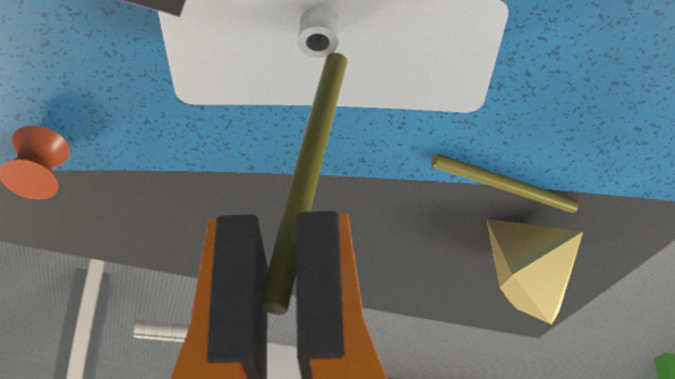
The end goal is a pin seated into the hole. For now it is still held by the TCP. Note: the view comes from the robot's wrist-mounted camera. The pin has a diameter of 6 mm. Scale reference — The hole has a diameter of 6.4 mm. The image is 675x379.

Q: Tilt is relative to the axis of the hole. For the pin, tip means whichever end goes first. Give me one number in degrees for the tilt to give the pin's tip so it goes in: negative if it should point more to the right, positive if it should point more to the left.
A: +8°

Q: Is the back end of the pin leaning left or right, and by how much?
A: Left, 8°

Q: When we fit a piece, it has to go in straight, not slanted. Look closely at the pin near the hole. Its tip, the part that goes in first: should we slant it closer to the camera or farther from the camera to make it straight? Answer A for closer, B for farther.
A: B

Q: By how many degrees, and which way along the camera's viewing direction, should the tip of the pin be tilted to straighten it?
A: 3° away from the camera

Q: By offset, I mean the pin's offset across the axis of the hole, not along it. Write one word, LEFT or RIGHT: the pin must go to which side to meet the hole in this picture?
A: LEFT

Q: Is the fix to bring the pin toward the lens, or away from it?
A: Toward the lens, 4 mm.

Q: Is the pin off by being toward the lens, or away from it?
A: Away from the lens, 4 mm.

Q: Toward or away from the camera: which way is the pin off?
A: Away from the camera
